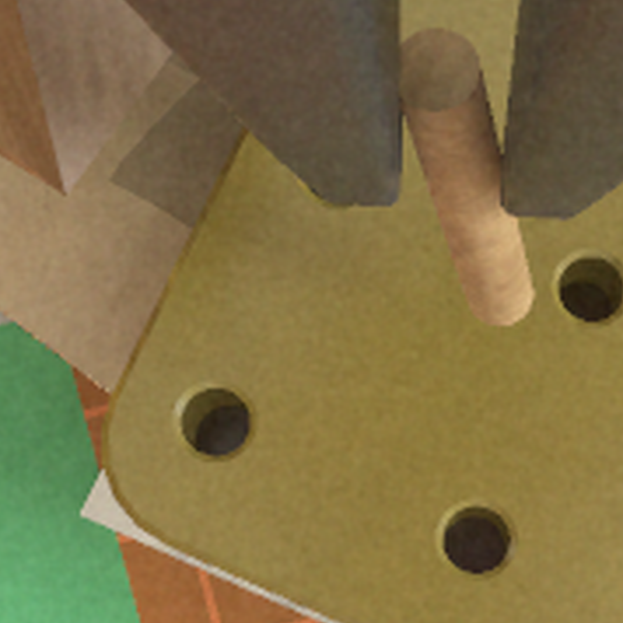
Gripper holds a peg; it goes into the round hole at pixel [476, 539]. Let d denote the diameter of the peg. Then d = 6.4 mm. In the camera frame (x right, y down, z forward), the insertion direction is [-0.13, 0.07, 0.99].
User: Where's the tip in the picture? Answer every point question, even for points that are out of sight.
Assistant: (500,294)
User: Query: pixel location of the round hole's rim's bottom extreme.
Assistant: (476,573)
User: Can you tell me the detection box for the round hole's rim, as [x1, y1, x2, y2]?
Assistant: [442, 505, 510, 573]
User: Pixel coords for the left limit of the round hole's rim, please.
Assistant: (442,539)
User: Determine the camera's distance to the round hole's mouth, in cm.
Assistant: 18.8 cm
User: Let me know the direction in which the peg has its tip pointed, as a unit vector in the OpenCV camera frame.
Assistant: [0.00, 0.21, 0.98]
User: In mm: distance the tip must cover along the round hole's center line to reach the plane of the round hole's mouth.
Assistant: Can't tell exactly from nearly end-on: roughly 5 to 25 mm. A side view would help.
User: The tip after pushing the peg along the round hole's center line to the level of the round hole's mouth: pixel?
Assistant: (497,309)
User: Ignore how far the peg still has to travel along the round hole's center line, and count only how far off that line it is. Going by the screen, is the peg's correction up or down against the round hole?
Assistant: The correction is down on the screen.
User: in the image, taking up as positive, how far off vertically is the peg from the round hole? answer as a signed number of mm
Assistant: +22.9 mm
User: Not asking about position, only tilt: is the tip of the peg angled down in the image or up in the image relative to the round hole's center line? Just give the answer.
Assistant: Down
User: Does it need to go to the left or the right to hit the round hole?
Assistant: left
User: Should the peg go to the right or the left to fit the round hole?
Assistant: It should go to the left.
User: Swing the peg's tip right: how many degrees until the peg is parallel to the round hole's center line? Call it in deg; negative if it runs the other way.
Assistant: -7.6
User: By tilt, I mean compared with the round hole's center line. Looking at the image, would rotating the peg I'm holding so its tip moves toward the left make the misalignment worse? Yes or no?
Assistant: No
